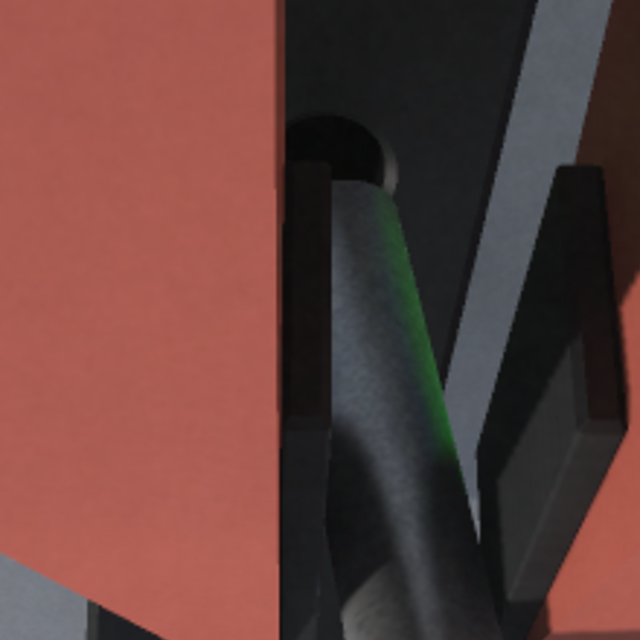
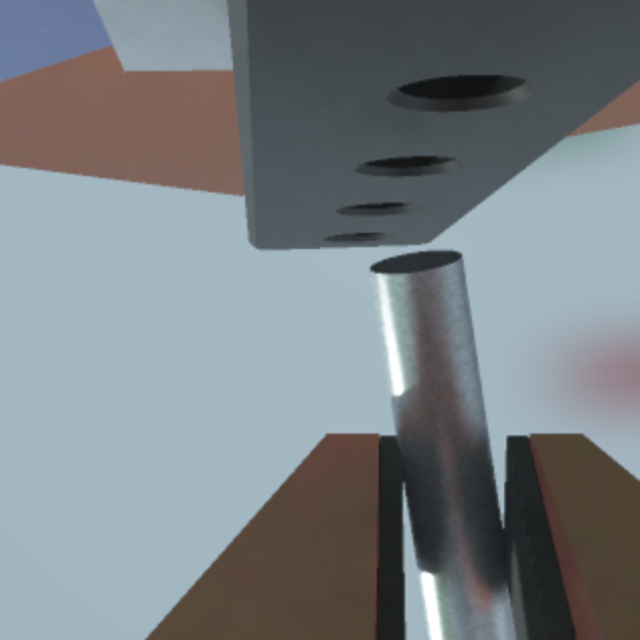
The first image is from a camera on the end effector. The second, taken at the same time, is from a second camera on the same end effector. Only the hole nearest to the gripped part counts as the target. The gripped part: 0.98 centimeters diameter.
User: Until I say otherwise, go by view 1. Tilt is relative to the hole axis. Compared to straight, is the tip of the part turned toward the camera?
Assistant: Yes
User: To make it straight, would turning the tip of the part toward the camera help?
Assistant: No
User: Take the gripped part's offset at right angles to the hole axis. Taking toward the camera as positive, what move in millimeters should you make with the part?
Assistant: -1.3 mm
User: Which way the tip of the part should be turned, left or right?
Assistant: It should be turned to the right.
